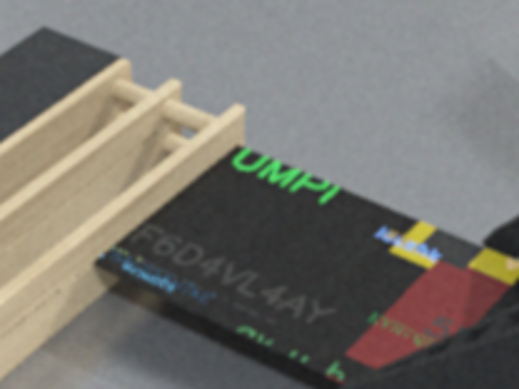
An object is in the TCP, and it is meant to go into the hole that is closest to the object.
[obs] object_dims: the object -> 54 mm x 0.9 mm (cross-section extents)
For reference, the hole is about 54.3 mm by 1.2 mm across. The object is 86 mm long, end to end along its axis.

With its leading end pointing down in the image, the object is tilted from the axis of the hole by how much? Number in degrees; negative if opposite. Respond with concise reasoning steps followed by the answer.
Leading end at [167, 201]
50 mm back along its center line: [354, 285]
If it were straight, that would be at [354, 283]
The difference has a component of 1.3 px down in the image
At about 4.71 px/mm, that's 1.3 / 4.71 = 0.3 mm
Its rear end leans asin(0.3 / 50) = 0° that way
So: 0

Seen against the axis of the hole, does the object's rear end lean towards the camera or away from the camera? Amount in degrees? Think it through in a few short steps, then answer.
If it were straight, the object would be seen about 60° from end-on
It's seen about 60° from end-on
Its rear end leans 60 - 60 = 0°
So: 0 deg

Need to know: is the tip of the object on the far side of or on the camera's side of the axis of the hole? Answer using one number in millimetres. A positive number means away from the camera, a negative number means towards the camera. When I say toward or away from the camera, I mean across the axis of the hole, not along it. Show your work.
Leading end at [167, 201], hole at [150, 216]
Gap along the axis ≈ 1.4 mm
Pushed straight in, it lands at [162, 199]
Its miss has a component of 4.6 px away from the camera
Scale that way ≈ 2.25 px/mm
Offset = 4.6 / 2.25 = 2.0 mm
So: 2.0

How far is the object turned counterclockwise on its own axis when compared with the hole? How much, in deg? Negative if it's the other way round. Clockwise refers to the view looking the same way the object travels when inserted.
0
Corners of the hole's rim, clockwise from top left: [76, 274], [218, 159], [218, 163], [77, 278]
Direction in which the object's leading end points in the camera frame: [-0.82, -0.42, 0.39]
